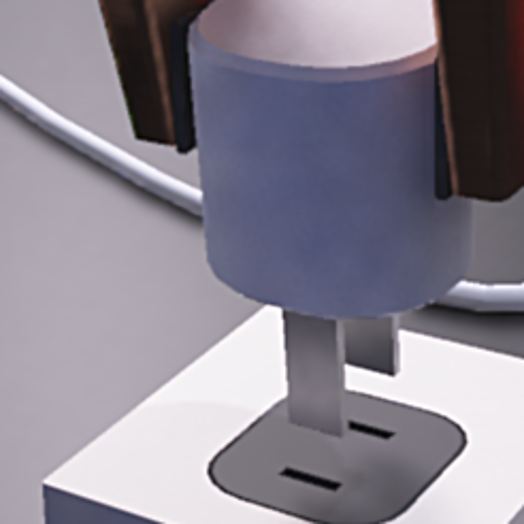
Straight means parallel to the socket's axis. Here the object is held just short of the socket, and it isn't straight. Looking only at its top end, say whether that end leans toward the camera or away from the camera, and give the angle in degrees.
Toward the camera, 6°

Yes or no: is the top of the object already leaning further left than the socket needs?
yes

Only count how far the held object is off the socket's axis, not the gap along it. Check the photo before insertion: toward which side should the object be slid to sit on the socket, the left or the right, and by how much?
The left, 1 mm

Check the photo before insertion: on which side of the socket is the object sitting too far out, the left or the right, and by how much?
The right, 1 mm

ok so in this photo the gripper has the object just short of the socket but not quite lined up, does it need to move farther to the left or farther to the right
farther to the left

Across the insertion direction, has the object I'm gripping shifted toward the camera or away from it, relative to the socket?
It has shifted away from the camera.

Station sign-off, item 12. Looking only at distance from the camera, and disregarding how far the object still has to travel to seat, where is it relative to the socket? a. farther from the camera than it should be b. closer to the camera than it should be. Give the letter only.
a
